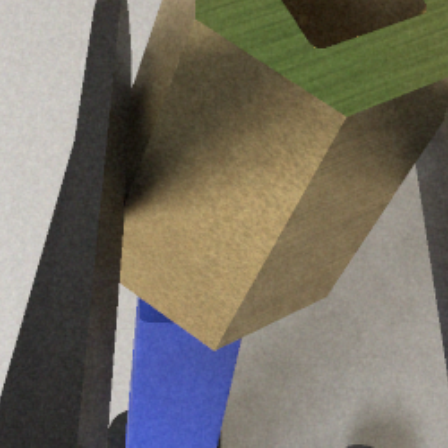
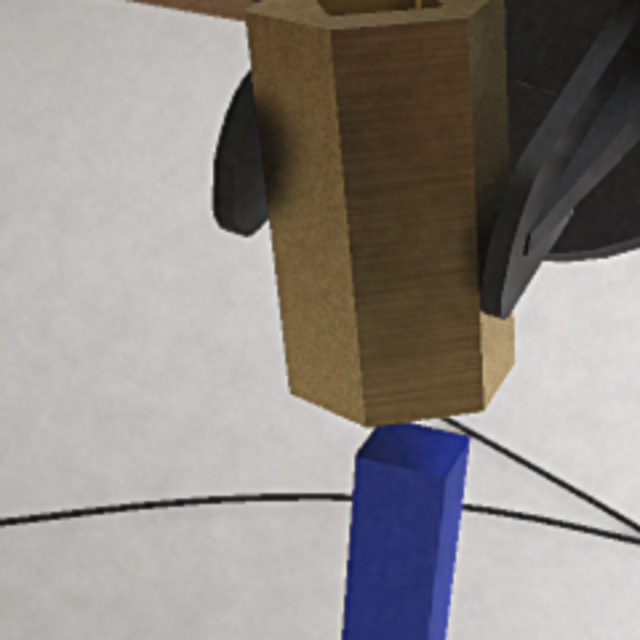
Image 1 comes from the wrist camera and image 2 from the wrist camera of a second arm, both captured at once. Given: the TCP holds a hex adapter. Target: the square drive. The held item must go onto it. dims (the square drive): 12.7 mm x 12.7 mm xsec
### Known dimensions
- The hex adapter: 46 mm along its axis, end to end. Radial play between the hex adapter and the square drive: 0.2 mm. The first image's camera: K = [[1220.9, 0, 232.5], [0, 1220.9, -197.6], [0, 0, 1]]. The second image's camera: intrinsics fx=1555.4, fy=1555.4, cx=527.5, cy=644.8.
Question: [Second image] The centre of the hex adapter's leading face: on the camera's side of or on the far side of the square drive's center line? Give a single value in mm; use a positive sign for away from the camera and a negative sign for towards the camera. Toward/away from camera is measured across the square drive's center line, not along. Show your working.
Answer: The second image: lower end at (404, 379), square drive at (414, 446)
The first image: lower end at (215, 222), square drive at (193, 271)
Let g be the gap along the axis, d the offset away from the second image's camera, and s the offset to the right in the second image
s ≈ -2.1 mm
In the second image it looks 8.4 mm out along the axis: 0.88 g + 0.48 d = 8.4
In the first image it looks 5.6 mm out along the axis: 0.43 g - 0.83 d - 0.34 s = 5.6
Solving: g = 9.9 mm, d = -0.7 mm
Final answer: -0.7
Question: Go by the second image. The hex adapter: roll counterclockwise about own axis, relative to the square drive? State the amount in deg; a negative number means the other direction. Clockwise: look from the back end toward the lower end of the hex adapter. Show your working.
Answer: Across its lower end, its midline runs from (296, 394) to (508, 365)
Matched to the square drive, that would run from (302, 371) to (508, 388)
So it's rolled about 30° counterclockwise
Final answer: 30
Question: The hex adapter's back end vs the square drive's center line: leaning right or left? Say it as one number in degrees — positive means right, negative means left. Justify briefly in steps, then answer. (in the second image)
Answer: Lower end at (404, 379)
30 mm back along its center line: (387, 146)
If it were straight, that would be at (425, 150)
The difference has a component of 38.9 px left
At about 8.46 px/mm, that's 38.9 / 8.46 = 4.6 mm
Its back end leans asin(4.6 / 30) = 9° that way, so its lower end points right
Final answer: -9
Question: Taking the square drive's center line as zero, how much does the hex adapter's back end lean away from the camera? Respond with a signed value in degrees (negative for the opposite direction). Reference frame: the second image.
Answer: 2
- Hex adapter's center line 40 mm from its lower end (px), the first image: (315, 16)
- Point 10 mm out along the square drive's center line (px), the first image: (199, 231)
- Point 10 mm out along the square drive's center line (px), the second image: (420, 378)
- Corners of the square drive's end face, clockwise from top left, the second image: (384, 415), (472, 436), (445, 478), (353, 456)
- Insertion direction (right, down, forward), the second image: [-0.13, 0.81, 0.57]
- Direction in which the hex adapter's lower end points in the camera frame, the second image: [0.02, 0.83, 0.56]
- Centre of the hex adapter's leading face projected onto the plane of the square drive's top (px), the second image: (397, 447)
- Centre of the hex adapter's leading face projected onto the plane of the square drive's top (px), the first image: (209, 262)
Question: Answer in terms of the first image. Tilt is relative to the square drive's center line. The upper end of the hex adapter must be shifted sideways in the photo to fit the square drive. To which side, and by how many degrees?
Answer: Left, 9°
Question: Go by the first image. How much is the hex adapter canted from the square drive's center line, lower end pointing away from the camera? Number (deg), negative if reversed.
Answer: -2
